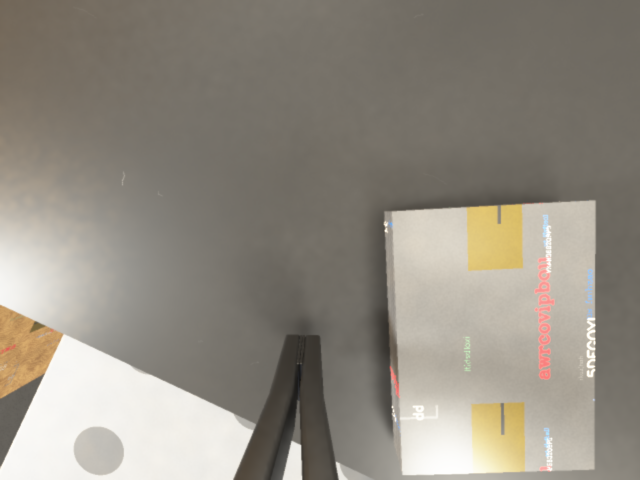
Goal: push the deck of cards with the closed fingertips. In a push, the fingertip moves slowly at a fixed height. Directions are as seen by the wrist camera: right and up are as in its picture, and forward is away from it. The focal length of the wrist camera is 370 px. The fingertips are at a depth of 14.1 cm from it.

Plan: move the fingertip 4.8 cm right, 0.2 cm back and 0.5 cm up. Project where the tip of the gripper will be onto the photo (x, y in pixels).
(432, 340)

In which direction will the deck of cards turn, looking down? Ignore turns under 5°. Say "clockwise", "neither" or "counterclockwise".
neither

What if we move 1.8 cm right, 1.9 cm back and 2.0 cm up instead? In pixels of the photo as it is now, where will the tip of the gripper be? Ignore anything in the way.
(355, 311)

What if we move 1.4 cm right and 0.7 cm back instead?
(339, 359)

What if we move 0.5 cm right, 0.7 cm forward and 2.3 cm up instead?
(316, 291)

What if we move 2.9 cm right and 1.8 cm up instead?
(380, 305)

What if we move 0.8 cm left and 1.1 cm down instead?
(281, 381)
